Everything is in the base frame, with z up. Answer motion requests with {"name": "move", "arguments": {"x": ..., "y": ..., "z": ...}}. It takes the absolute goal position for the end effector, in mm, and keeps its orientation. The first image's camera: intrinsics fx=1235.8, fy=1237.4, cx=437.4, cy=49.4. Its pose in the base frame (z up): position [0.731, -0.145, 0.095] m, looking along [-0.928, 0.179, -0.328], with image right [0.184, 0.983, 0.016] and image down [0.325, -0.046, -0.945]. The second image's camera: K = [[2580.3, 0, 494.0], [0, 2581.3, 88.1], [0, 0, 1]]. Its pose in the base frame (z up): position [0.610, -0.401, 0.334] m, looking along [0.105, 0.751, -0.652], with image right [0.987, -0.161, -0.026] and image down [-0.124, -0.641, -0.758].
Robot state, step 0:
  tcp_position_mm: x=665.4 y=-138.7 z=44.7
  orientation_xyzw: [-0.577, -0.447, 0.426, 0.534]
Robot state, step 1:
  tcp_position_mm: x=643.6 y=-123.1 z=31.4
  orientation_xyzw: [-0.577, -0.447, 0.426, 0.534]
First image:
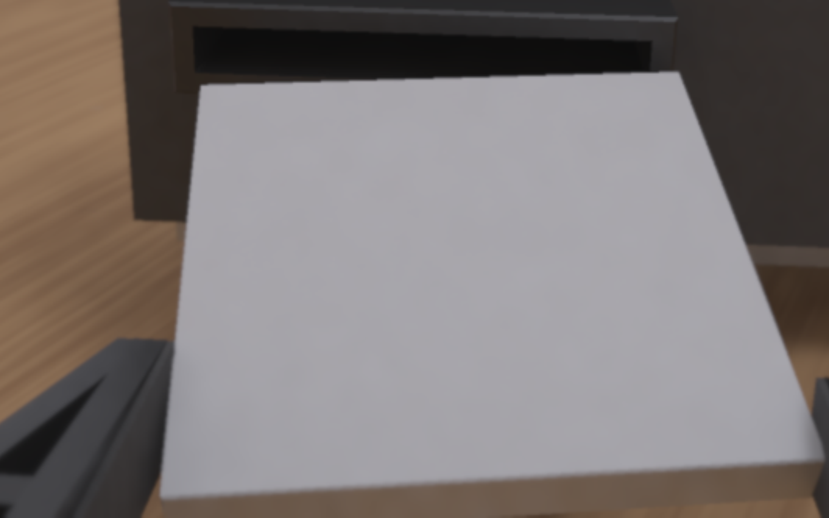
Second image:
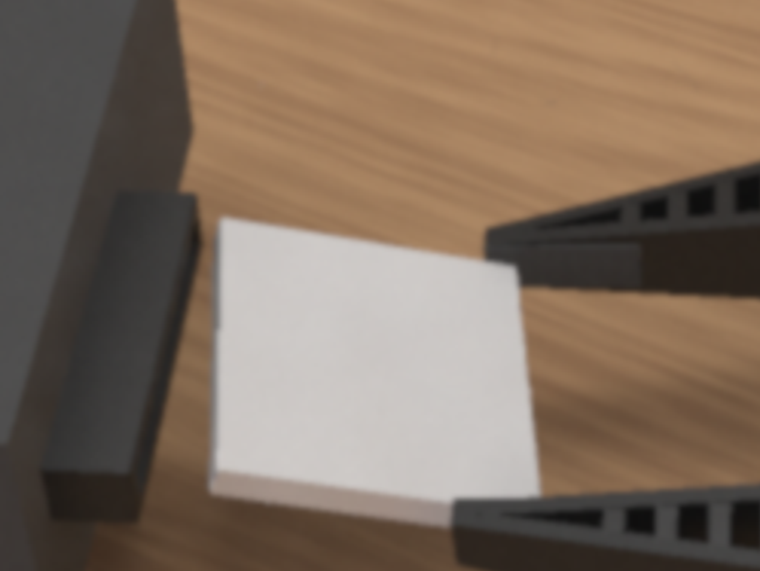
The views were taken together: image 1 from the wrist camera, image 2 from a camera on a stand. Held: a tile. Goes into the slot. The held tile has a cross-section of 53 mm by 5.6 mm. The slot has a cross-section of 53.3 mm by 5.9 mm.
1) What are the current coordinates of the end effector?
x=643.6 y=-123.1 z=31.4
